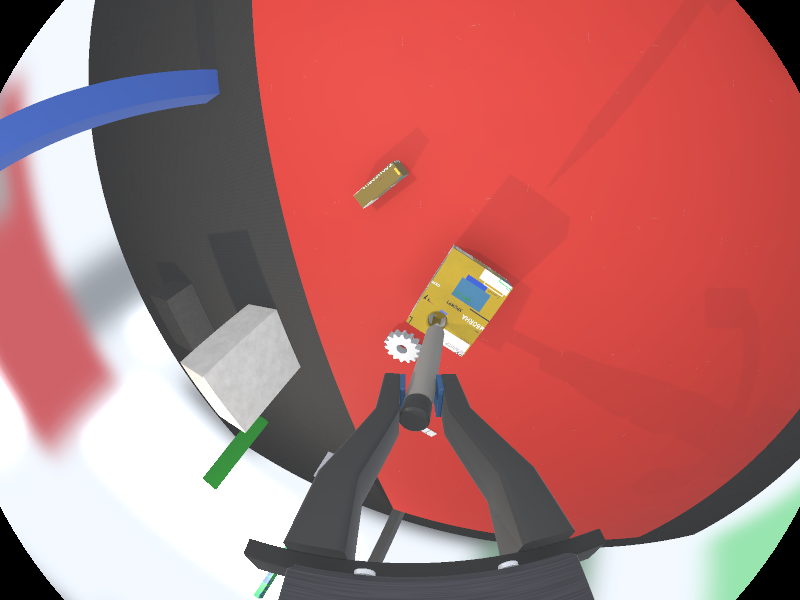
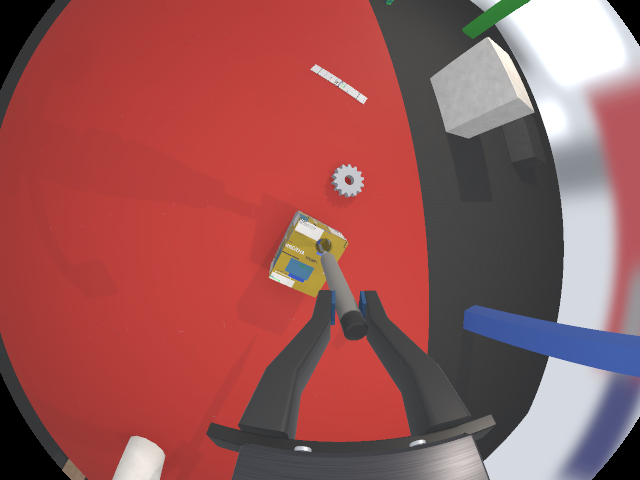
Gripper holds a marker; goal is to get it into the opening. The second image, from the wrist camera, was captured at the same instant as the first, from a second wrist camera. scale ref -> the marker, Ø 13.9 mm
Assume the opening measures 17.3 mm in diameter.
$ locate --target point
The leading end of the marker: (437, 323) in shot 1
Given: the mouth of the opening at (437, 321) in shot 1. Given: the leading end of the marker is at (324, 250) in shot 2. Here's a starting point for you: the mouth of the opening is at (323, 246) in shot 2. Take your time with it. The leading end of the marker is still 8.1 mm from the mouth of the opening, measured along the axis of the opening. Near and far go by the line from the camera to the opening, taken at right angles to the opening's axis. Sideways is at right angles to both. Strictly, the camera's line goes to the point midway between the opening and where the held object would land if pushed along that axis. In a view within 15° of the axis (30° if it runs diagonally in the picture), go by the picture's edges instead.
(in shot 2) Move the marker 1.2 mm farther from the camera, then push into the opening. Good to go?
Not yet. That move goes the wrong way. Move the marker 1.2 mm closer to the camera. Then push it straight in.
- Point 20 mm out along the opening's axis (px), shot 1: (435, 330)
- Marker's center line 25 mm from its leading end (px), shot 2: (327, 260)
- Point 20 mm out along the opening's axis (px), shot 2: (326, 253)
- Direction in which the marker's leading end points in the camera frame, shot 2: [-0.17, -0.28, 0.94]
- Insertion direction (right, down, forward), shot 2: [-0.17, -0.27, 0.95]
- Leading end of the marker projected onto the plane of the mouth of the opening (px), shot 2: (323, 247)
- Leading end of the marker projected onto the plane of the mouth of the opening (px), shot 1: (438, 319)
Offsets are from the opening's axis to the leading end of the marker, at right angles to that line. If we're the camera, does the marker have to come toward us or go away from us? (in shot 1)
away from us
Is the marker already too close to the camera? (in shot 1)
Yes
